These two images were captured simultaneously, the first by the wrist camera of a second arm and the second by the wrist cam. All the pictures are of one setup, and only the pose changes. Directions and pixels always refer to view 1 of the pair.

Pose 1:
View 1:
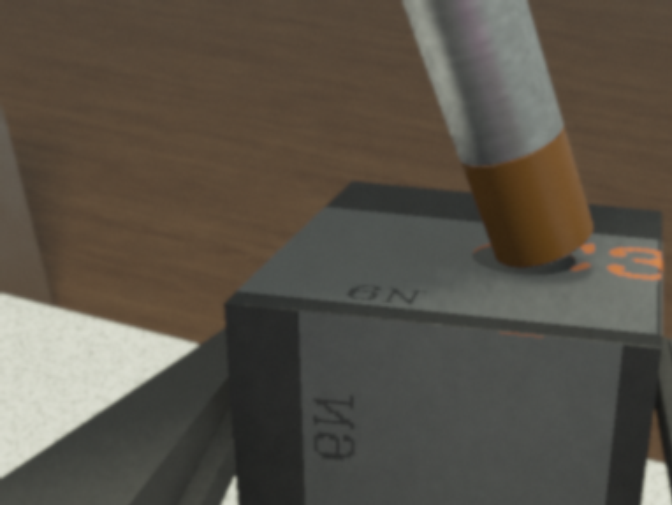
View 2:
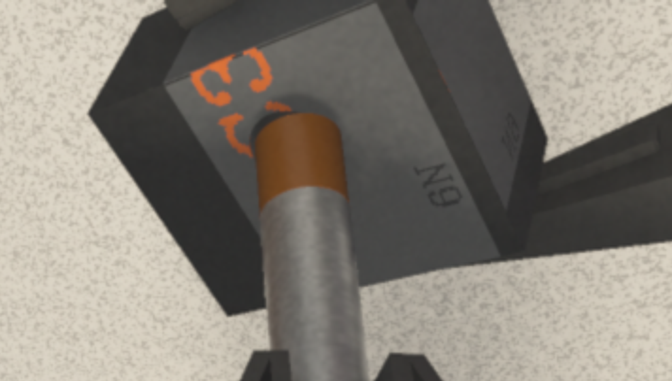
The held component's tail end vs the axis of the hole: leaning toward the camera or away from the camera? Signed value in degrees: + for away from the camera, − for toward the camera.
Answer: -9

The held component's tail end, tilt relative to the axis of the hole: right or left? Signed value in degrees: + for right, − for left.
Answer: -21
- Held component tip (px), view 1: (544, 243)
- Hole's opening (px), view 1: (524, 257)
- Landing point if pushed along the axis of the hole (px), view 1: (542, 268)
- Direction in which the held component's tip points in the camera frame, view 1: [0.28, 0.78, 0.55]
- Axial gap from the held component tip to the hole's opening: 2.6 mm

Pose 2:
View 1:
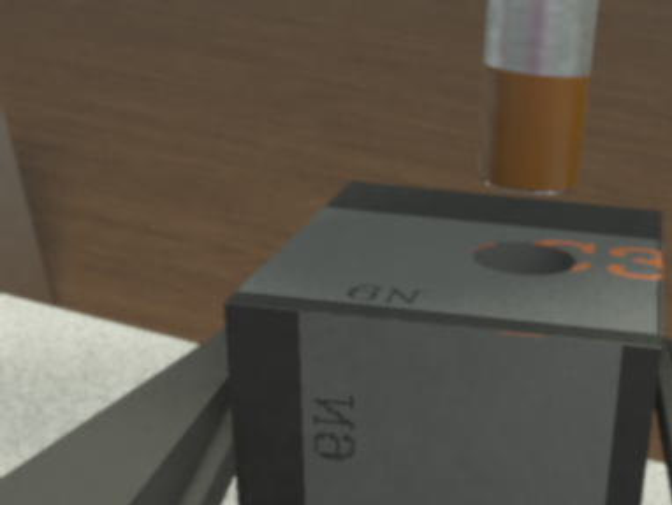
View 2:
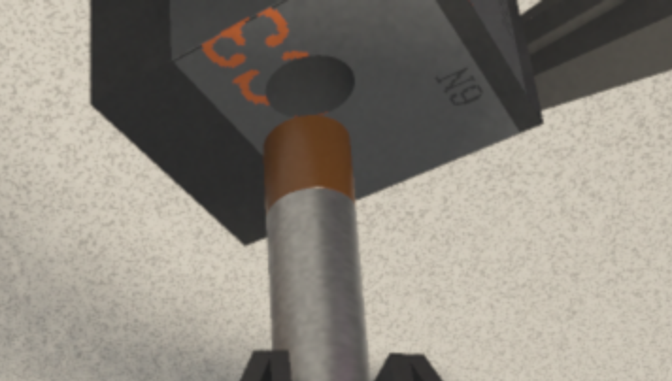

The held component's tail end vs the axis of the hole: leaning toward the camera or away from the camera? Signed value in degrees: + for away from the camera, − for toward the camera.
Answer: 1

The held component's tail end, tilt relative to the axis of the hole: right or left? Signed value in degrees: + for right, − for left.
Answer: 2
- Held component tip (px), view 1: (526, 181)
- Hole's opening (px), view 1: (524, 257)
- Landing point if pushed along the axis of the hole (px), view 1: (521, 253)
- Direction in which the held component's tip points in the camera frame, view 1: [-0.11, 0.89, 0.44]
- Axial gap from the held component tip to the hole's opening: 7.8 mm
